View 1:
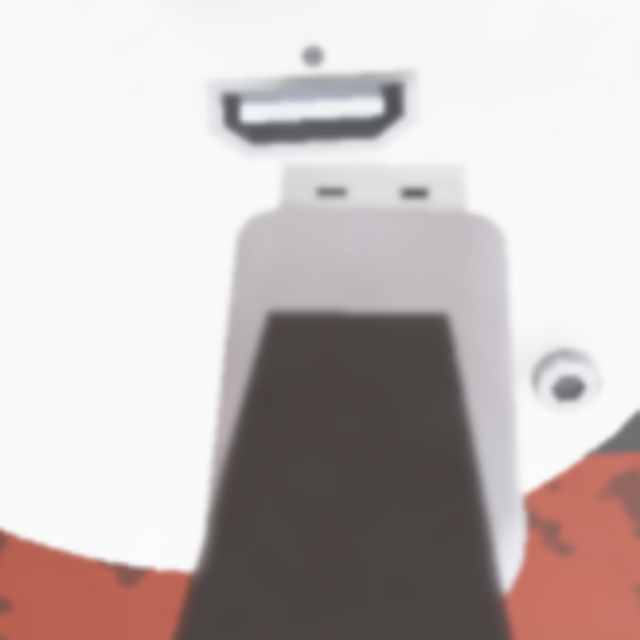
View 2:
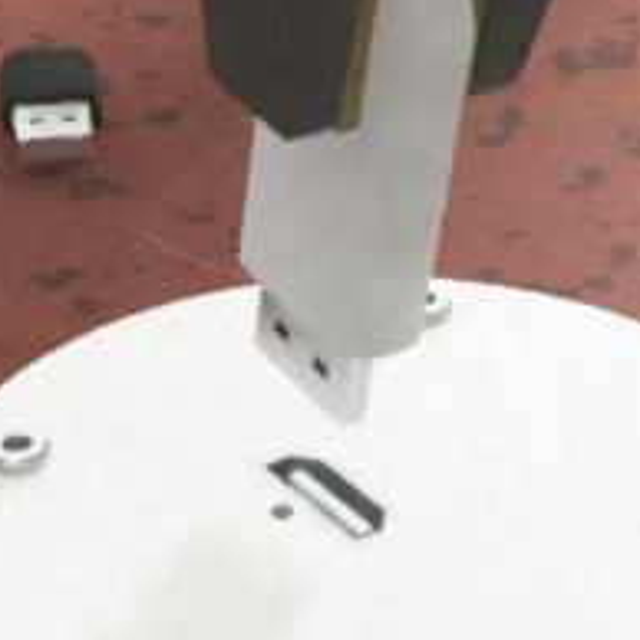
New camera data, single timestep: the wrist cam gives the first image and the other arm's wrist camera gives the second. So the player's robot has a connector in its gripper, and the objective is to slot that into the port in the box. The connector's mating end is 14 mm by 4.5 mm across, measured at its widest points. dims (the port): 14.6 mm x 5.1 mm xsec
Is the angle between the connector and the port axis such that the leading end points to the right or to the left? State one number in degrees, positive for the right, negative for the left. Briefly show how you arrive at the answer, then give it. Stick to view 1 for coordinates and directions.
Leading end at (373, 185)
10 mm back along its center line: (371, 262)
If it were straight, that would be at (389, 255)
The difference has a component of 18.6 px to the left
At about 13.77 px/mm, that's 18.6 / 13.77 = 1.4 mm
Its back end leans asin(1.4 / 10) = 8° that way, so its leading end points to the right
Answer: 8
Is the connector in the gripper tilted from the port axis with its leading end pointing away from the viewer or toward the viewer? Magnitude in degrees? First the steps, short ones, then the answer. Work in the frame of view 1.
If it were straight, the connector would be seen about 31° from end-on
It's seen about 34° from end-on
Its back end leans 34 - 31 = 3° away from the viewer, so its leading end points toward the viewer
Answer: toward, 3°
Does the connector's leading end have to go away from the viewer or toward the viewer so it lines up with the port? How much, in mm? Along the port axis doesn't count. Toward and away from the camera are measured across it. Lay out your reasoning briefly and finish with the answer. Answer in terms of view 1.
View 1: leading end at (373, 185), port at (313, 114)
View 2: leading end at (315, 381), port at (330, 494)
Let g be the gap along the axis, d the offset away from view 1's camera, and s the offset to the right in view 1
s ≈ 3.5 mm
In view 1 it looks 6.1 mm out along the axis: 0.49 g + 0.87 d - 0.02 s = 6.1
In view 2 it looks 10.1 mm out along the axis: 0.82 g + 0.4 d + 0.4 s = 10.1
Solving: g = 9.9 mm, d = 1.5 mm
Answer: toward, 1.5 mm
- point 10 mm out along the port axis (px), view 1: (325, 178)
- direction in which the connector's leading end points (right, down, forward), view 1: [0.01, -0.52, 0.85]
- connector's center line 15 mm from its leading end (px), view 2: (336, 243)
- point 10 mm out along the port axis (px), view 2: (331, 401)
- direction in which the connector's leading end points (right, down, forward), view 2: [-0.11, 0.85, 0.52]
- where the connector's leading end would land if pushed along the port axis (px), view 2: (315, 472)
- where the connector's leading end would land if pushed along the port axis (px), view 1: (359, 122)
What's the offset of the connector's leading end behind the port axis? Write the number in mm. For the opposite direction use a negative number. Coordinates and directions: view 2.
3.5
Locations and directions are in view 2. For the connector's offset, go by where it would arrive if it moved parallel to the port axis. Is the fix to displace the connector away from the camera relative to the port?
No
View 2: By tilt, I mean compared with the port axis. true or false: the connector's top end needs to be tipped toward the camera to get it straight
false
